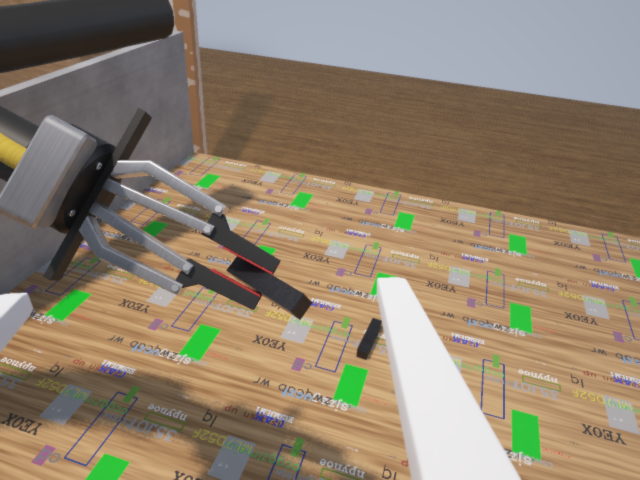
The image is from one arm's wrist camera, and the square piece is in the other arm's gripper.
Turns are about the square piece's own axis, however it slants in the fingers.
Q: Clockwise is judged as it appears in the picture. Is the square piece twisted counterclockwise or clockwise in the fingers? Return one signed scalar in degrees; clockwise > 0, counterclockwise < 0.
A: 12

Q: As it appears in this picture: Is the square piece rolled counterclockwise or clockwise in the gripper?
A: clockwise

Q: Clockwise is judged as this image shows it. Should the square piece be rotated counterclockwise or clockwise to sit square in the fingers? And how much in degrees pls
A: 12 degrees counterclockwise
